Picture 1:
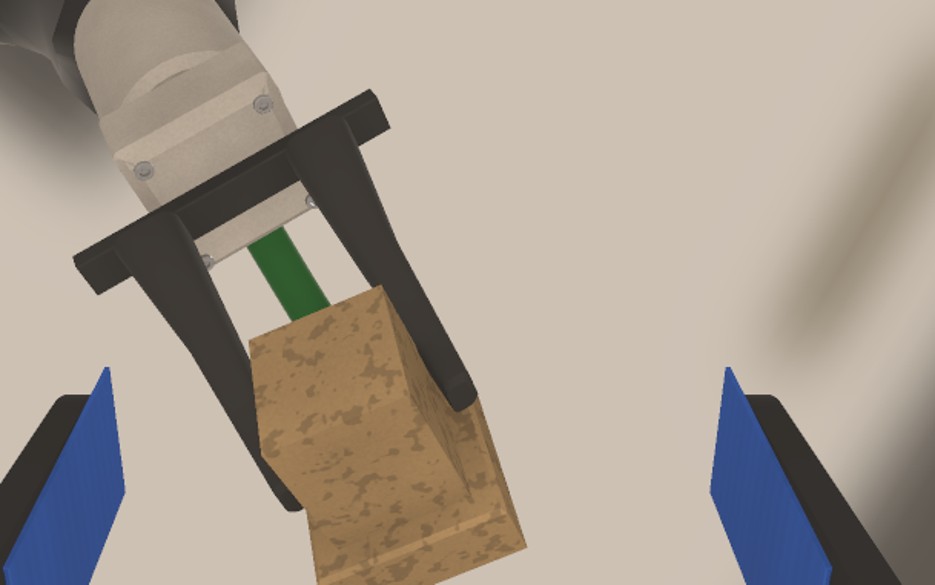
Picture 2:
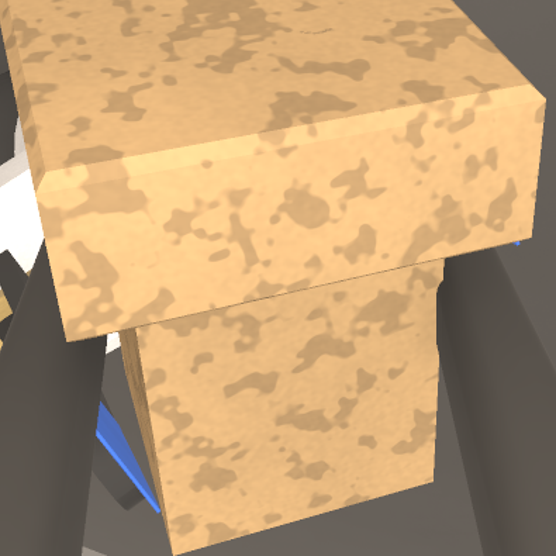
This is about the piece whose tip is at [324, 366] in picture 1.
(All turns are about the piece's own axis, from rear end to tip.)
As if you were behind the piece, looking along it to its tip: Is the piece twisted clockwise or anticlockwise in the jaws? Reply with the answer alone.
anticlockwise
